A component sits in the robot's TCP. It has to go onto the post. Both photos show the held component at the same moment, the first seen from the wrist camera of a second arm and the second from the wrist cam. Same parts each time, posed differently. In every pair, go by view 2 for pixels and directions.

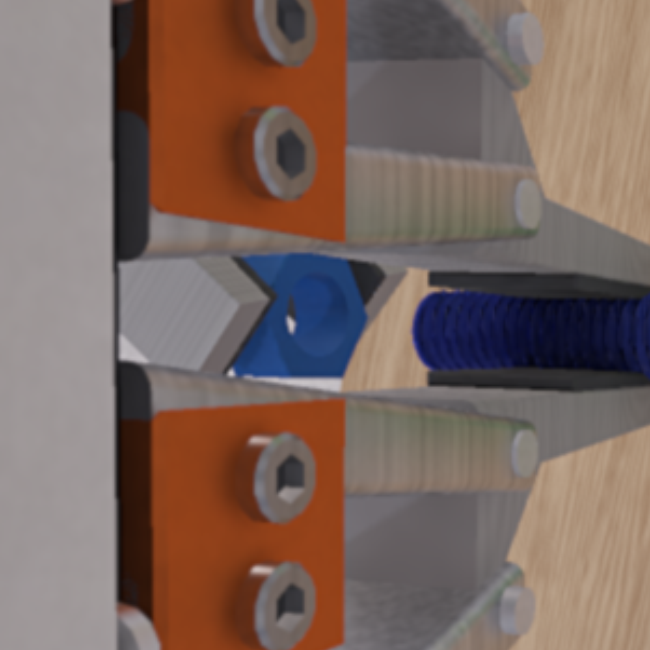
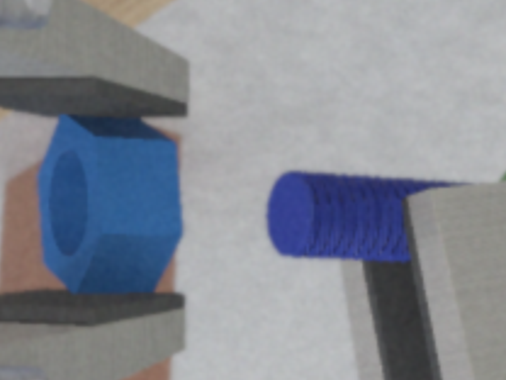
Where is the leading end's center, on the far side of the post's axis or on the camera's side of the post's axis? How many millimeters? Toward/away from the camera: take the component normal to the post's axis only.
Camera's side, 2.1 mm
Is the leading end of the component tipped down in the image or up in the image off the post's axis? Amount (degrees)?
Up, 1.0°
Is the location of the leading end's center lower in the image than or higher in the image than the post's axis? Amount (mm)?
Higher, 0.3 mm
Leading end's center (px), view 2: (147, 205)

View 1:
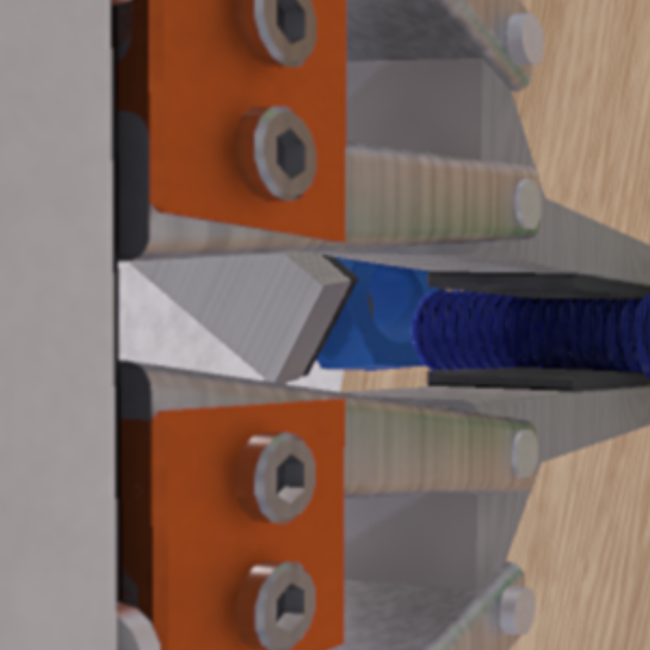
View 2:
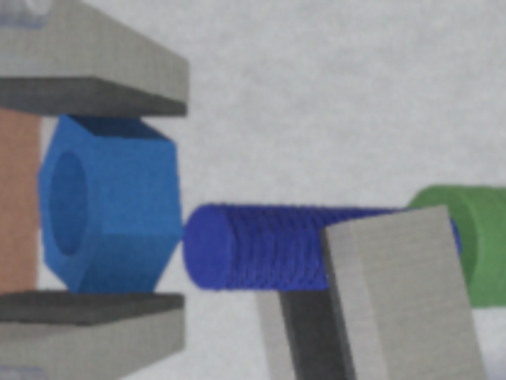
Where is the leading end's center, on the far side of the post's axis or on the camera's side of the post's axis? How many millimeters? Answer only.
Camera's side, 3.6 mm
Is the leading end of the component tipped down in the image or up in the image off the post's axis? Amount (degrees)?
Down, 0.2°
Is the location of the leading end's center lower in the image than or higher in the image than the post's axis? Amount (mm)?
Higher, 5.2 mm
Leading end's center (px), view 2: (147, 205)

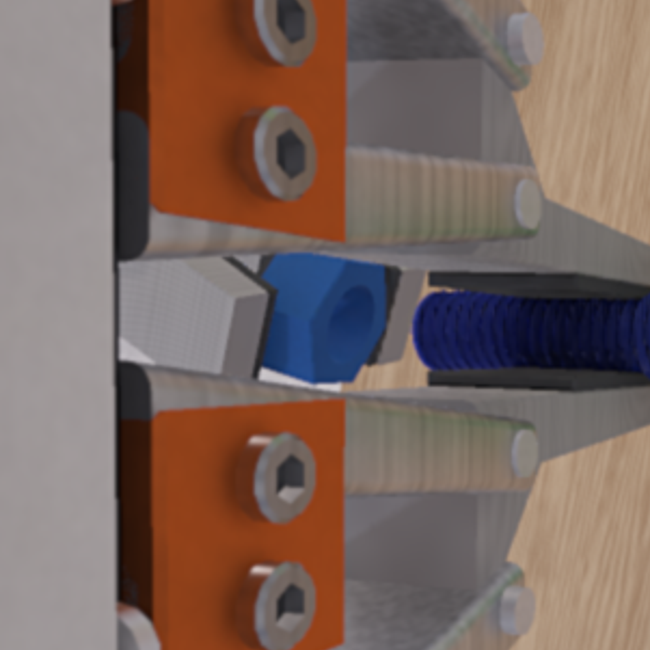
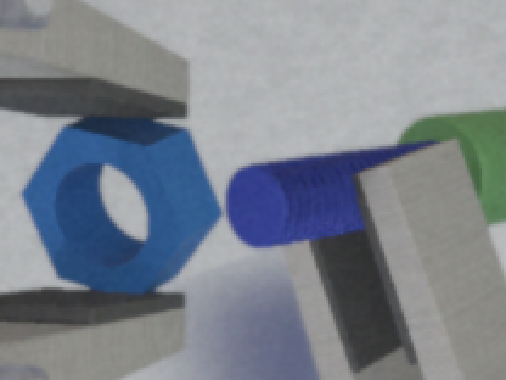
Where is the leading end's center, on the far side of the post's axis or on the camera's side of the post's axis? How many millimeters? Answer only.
Camera's side, 0.5 mm
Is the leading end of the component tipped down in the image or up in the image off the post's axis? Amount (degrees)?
Up, 10.6°
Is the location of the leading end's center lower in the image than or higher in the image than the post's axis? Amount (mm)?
Higher, 4.0 mm
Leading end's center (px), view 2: (144, 193)

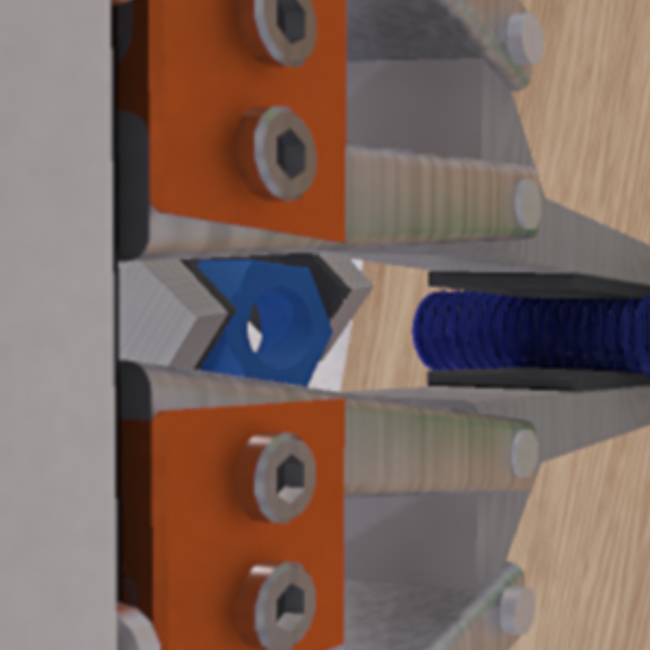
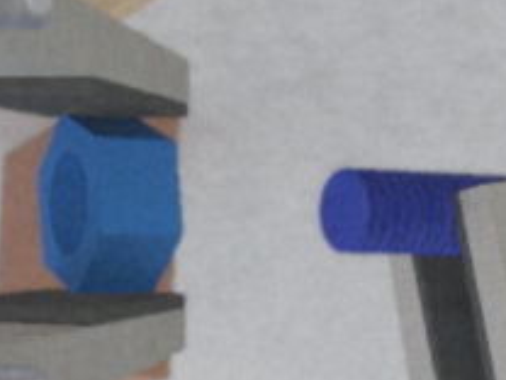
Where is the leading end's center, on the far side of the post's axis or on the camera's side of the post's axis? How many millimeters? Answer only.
0.0 mm
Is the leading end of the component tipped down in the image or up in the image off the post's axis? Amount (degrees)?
0.0°
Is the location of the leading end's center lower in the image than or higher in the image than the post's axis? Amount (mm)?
0.0 mm
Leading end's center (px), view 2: (147, 205)
